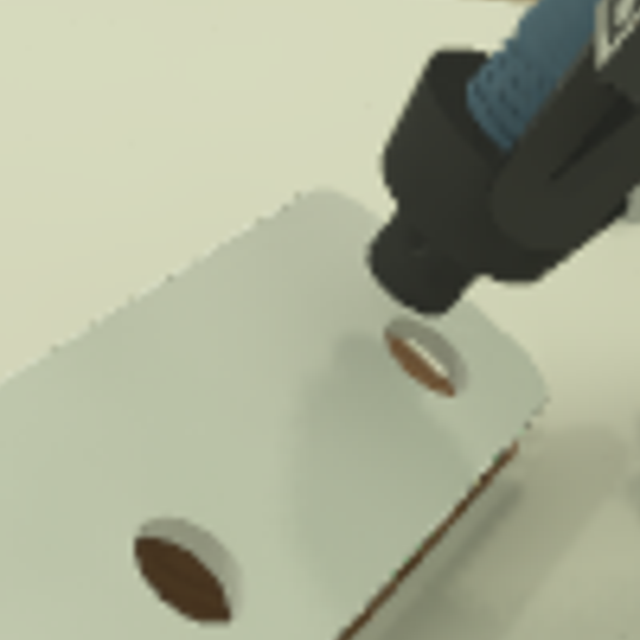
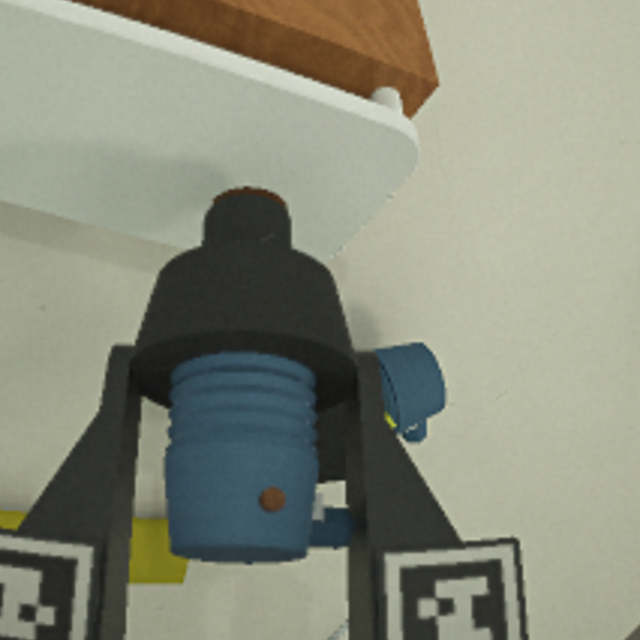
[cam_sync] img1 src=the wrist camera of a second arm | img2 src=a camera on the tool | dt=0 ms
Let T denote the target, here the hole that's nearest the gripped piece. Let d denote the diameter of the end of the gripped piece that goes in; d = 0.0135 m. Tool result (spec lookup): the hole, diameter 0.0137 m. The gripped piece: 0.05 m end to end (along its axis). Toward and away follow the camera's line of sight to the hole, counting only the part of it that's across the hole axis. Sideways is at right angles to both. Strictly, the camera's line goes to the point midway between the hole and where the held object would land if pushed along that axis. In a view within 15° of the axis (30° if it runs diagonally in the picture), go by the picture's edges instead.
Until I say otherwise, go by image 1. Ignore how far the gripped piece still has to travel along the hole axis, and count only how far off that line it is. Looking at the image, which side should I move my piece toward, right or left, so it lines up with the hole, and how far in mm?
Right, 8.4 mm
